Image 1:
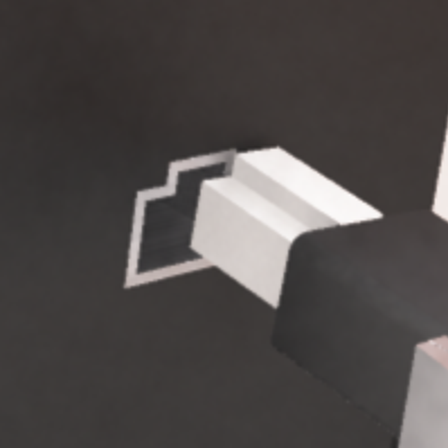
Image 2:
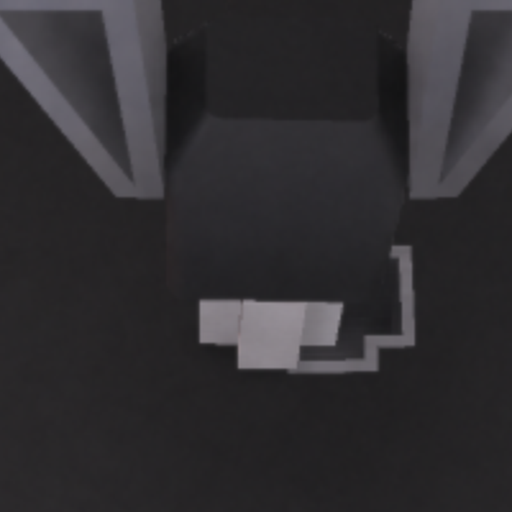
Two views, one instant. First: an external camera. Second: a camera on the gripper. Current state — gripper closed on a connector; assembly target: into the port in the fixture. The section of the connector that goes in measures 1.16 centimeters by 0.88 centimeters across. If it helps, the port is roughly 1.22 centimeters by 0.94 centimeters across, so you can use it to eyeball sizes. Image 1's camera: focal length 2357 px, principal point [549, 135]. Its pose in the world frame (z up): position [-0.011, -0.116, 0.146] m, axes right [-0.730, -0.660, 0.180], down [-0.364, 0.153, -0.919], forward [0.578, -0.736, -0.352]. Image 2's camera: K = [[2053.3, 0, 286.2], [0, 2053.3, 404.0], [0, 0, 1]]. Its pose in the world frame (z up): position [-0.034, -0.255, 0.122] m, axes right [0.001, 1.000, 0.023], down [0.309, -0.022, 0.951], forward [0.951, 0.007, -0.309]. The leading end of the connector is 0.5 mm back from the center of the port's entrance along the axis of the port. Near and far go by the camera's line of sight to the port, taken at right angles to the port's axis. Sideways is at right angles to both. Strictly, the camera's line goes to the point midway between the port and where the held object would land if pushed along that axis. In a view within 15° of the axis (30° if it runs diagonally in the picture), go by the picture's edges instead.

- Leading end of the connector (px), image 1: [245, 204]
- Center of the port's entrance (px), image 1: [193, 225]
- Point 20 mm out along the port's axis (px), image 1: [344, 316]
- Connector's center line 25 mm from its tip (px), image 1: [425, 326]
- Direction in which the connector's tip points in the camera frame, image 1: [-0.69, -0.40, 0.60]
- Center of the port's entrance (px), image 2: [330, 297]
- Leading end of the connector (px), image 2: [267, 309]
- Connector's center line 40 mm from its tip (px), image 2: [290, 85]
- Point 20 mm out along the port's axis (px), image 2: [335, 204]
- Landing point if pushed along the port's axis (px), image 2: [267, 311]
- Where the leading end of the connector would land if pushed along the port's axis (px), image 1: [241, 202]
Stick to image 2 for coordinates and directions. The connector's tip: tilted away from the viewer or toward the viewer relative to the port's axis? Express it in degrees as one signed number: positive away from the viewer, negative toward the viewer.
-2
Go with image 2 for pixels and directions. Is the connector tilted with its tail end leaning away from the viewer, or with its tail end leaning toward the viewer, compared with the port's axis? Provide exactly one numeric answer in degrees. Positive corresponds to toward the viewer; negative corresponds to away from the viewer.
-2
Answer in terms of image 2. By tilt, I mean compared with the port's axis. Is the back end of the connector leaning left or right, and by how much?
Right, 3°
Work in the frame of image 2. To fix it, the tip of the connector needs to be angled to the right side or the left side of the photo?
It needs to be angled to the right side.
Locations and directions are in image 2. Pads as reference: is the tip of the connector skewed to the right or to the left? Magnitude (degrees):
Left, 3°
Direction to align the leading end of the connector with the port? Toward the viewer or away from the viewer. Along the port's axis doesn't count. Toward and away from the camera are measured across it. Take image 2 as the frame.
Away
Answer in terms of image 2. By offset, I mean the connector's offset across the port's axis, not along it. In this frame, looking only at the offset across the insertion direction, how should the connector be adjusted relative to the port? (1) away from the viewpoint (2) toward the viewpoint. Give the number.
1
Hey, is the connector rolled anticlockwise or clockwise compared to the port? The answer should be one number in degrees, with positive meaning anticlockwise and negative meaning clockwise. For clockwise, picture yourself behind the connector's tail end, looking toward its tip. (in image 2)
-1
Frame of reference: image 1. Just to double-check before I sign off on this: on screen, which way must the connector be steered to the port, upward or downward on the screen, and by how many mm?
Downward, 4.0 mm
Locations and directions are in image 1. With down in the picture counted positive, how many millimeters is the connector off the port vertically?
-4.0 mm
